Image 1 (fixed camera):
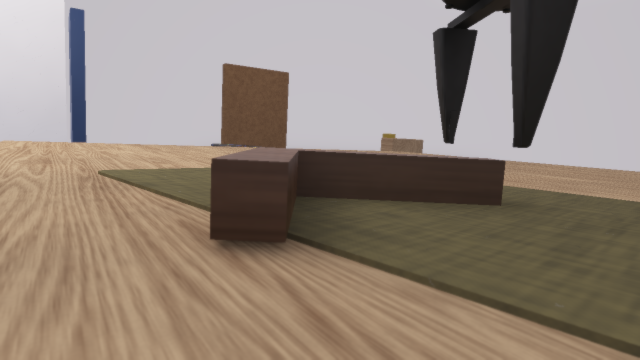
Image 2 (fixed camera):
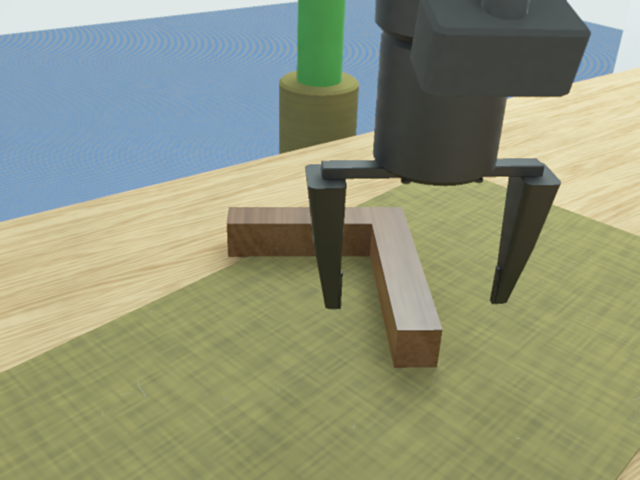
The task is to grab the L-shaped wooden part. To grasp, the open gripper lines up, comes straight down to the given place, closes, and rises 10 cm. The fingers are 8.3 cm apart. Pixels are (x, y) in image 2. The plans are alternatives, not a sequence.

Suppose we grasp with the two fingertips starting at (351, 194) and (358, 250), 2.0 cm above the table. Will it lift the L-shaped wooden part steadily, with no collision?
Yes

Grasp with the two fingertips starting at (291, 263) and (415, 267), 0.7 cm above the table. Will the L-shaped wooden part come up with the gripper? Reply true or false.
true

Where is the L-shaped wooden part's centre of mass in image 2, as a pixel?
(355, 257)

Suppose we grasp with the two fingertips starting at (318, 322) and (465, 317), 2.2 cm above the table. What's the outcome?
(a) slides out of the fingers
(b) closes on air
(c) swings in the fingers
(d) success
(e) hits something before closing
d

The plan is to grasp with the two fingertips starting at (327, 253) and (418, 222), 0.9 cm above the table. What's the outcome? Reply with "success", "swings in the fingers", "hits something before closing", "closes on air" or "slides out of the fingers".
success

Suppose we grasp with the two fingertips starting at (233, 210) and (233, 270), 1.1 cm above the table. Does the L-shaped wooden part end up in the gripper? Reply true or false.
true

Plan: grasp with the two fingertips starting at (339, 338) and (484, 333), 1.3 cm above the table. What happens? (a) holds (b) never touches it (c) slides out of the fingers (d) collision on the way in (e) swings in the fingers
a
